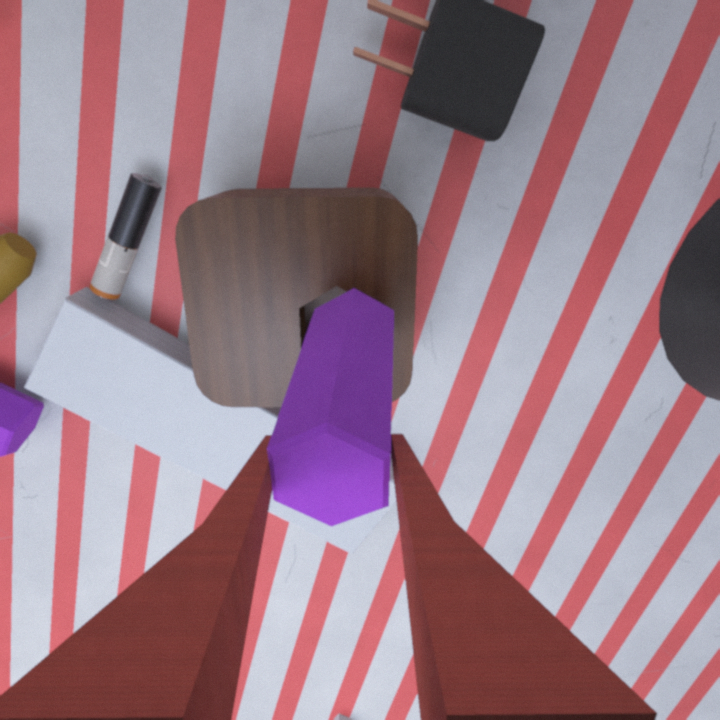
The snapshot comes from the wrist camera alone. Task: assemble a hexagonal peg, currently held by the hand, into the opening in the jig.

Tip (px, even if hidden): (354, 328)
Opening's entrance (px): (337, 328)
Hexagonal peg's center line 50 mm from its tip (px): (336, 435)
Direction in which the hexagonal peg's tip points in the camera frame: [0.08, -0.50, 0.86]
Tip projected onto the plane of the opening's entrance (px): (354, 319)
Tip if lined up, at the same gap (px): (336, 337)
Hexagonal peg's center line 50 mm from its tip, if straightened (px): (357, 408)

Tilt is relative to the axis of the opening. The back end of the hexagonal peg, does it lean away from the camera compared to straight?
Yes

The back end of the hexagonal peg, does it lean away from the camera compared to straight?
Yes

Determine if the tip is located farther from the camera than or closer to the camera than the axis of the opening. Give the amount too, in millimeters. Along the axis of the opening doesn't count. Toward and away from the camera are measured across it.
Closer, 3 mm

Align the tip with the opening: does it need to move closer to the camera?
No

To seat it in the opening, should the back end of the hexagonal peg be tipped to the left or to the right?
right

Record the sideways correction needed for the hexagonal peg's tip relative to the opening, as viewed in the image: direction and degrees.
Left, 5°
